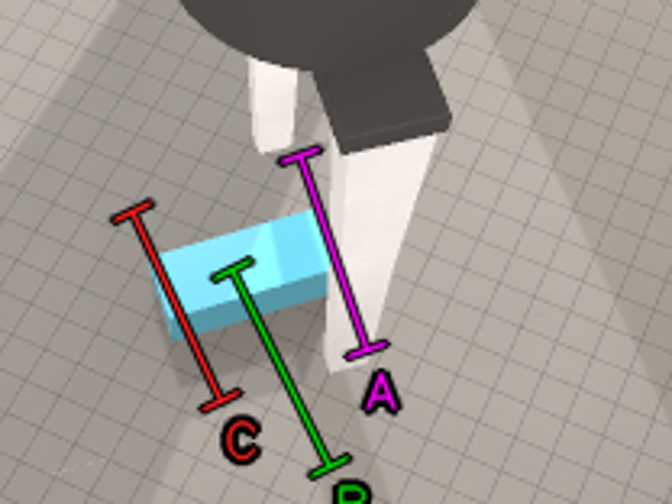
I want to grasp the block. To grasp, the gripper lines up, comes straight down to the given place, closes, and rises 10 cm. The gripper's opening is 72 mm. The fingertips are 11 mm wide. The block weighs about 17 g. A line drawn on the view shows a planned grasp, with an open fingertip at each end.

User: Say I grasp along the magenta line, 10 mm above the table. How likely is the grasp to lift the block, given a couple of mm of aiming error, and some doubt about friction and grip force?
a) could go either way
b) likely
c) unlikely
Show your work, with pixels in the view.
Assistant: Open fingertips: (300, 155) and (366, 350)
Way in: clear.
The fingers overlap it by 5 mm from their tips.
Width at the pads: 21 mm
Once gripped, the pads press on it head-on.
Weight: about 17 g
Center of mass: (244, 275), 26 mm horizontally from the middle of where it's gripped
The pads can hold that.
Answer: b
